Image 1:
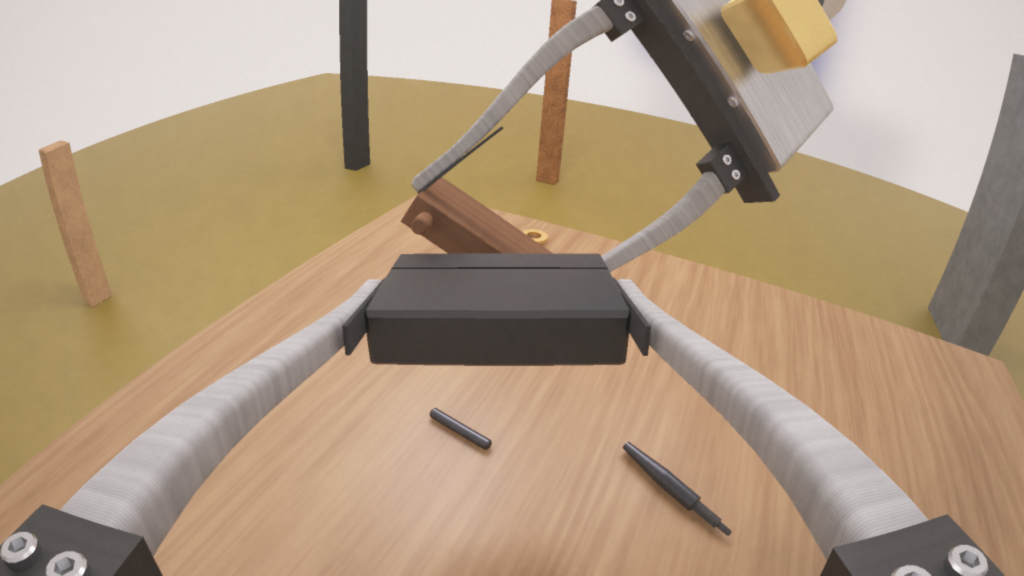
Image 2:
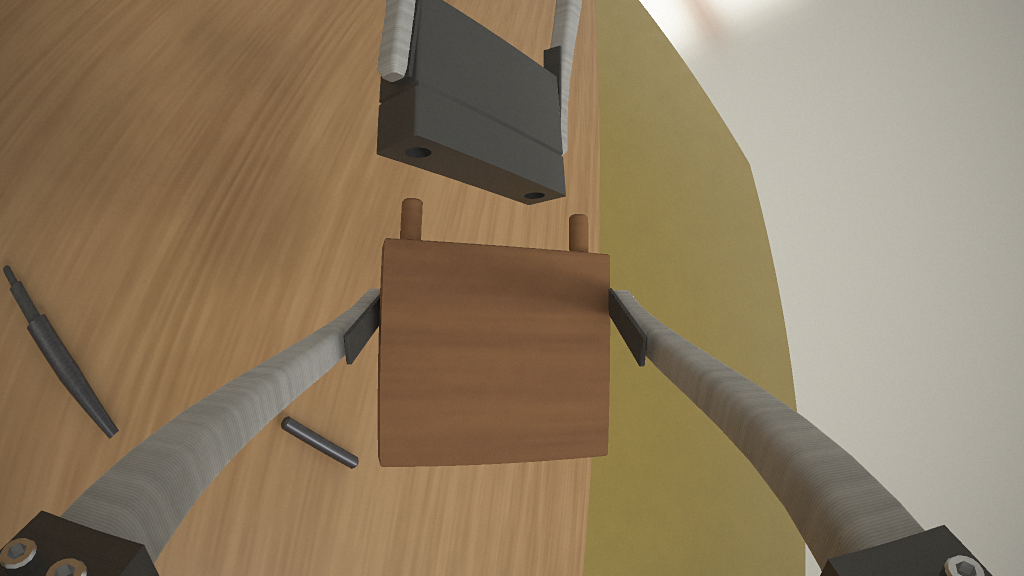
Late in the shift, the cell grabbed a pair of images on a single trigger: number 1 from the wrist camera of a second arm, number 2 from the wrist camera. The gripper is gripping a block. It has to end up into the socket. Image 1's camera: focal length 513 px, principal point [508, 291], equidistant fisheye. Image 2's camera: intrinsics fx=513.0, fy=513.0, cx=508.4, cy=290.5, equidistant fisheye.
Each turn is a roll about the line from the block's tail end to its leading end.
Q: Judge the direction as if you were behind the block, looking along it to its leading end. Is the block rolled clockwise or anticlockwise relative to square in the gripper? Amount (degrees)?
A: 17 deg clockwise
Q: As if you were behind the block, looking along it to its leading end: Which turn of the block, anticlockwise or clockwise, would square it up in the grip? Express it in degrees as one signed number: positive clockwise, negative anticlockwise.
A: -17
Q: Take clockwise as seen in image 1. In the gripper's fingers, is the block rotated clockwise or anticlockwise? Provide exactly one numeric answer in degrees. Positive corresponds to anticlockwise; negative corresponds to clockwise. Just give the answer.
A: 17
